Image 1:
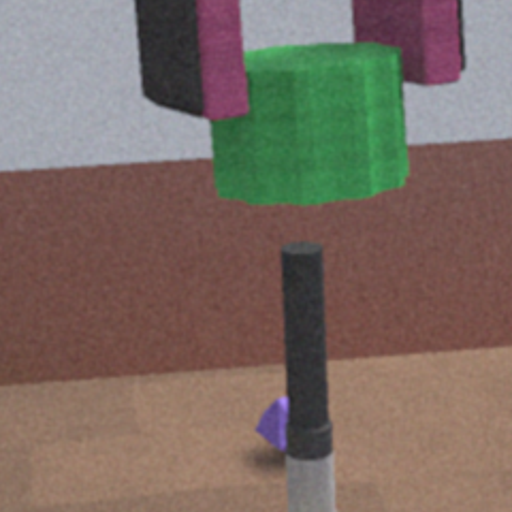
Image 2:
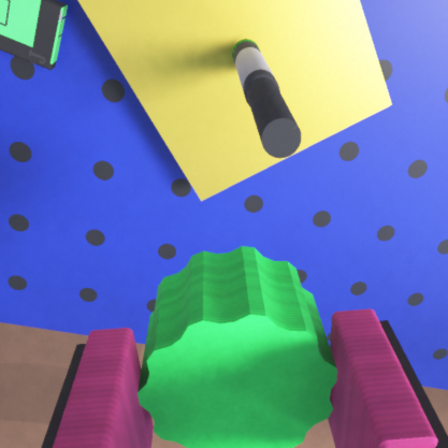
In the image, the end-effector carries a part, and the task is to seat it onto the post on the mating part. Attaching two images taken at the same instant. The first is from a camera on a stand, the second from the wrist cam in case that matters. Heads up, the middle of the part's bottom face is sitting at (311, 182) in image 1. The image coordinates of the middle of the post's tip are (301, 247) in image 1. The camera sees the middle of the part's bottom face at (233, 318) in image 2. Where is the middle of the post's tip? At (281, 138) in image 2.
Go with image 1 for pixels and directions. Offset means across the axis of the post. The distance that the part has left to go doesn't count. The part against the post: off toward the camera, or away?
toward the camera
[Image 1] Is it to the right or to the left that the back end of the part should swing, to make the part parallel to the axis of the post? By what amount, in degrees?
Right, 1.9 deg
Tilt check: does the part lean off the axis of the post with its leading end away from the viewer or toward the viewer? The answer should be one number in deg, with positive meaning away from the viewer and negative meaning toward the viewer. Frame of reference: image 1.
-2.1
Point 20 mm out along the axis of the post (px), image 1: (297, 142)
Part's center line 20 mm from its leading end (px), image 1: (302, 61)
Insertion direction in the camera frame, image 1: [0.04, 0.98, 0.17]
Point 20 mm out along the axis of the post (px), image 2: (298, 179)
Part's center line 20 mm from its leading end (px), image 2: (239, 391)
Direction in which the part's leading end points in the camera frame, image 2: [-0.06, -0.54, 0.84]
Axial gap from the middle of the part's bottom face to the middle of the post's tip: 20 mm
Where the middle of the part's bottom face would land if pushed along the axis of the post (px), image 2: (228, 263)
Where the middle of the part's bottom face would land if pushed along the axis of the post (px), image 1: (315, 300)
